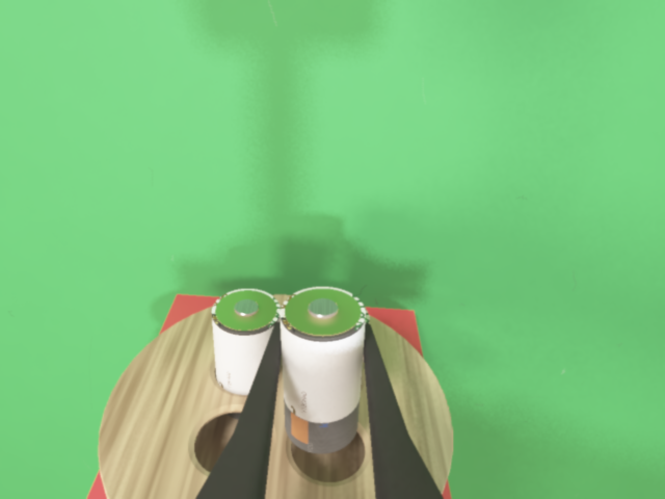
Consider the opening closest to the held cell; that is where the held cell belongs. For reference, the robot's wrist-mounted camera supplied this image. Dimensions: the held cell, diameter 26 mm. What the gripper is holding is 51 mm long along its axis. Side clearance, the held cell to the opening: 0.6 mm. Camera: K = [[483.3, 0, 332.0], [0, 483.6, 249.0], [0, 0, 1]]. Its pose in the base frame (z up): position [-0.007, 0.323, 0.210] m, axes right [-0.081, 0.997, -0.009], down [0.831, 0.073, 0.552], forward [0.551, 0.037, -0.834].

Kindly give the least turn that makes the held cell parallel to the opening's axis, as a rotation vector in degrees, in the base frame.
[0, 3, -3]
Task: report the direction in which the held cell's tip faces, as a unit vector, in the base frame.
[1.00, 0.06, 0.06]
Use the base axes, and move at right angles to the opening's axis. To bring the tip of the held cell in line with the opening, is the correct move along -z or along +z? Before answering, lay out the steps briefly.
Move right ≈ 3.4 mm, along [0.00, 1.00, 0.08]
Move farther from the camera ≈ -2.2 mm, along [0.00, 0.08, -1.00]
z: 3.4 × 0.08 + -2.2 × -1.0 = 2.5 mm
=> +z
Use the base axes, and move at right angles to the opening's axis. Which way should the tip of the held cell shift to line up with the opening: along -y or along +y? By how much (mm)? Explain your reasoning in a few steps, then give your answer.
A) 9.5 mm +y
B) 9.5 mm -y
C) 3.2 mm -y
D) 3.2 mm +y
Move right ≈ 3.4 mm, along [0.00, 1.00, 0.08]
Move farther from the camera ≈ -2.2 mm, along [0.00, 0.08, -1.00]
y: 3.4 × 1.0 + -2.2 × 0.08 = 3.2 mm
=> D
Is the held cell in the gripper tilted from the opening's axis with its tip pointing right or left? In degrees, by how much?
4° right
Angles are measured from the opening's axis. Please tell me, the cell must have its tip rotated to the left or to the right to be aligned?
To the left.
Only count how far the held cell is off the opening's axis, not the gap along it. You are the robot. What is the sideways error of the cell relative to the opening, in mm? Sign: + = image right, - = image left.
-3.4 mm
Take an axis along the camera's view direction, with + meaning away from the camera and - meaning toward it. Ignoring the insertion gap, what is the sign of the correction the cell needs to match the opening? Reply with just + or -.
-
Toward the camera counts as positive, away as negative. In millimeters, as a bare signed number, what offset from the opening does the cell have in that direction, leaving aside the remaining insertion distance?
-2.2
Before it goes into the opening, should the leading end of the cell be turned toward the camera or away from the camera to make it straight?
away
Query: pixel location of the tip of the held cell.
[321, 422]
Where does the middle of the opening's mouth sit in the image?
[328, 445]
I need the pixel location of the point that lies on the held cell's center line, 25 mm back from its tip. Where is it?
[322, 371]
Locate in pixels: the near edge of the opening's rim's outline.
[324, 480]
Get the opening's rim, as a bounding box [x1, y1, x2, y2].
[291, 413, 365, 480]
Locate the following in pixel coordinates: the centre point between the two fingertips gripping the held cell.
[322, 326]
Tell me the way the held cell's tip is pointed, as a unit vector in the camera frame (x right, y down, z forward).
[-0.02, 0.86, 0.50]
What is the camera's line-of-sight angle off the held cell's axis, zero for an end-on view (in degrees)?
40
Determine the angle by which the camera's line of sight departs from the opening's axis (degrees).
35
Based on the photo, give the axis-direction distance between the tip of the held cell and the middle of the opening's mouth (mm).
9.1
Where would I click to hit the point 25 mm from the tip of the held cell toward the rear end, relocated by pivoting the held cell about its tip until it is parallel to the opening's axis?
[326, 374]
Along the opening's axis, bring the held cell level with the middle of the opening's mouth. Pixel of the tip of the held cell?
[319, 438]
